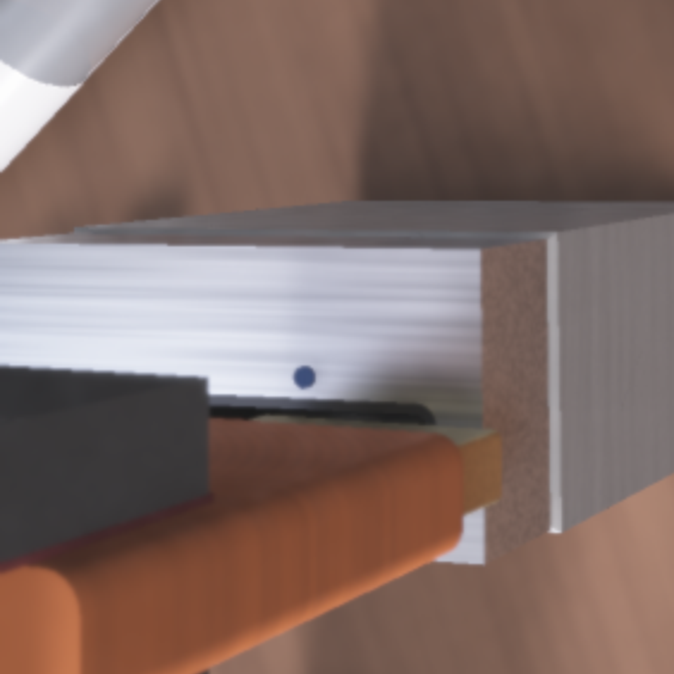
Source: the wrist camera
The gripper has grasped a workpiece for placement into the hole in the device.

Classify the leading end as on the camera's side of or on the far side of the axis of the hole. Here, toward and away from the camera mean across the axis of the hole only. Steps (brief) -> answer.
Leading end at (379, 457), hole at (306, 446)
Gap along the axis ≈ 2.2 mm
Pushed straight in, it lands at (396, 451)
Its miss has a component of 84.2 px towards the camera
Scale that way ≈ 9.93 px/mm
Offset = 84.2 / 9.93 = 8.5 mm
So: camera's side

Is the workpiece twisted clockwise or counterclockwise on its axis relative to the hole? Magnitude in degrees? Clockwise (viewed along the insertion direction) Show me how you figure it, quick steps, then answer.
Across its leading end, its midline runs from (379, 492) to (379, 421)
Matched to the hole, that would run from (380, 492) to (379, 421)
So it's rolled about 1° clockwise
So: 1° clockwise

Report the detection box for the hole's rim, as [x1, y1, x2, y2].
[192, 403, 427, 491]

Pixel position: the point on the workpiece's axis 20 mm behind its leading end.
(201, 519)

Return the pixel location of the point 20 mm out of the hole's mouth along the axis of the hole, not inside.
(123, 505)

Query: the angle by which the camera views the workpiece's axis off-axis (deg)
38

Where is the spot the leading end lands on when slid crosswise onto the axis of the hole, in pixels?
(289, 452)

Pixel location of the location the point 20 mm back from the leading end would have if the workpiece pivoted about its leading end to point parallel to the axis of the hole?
(201, 521)
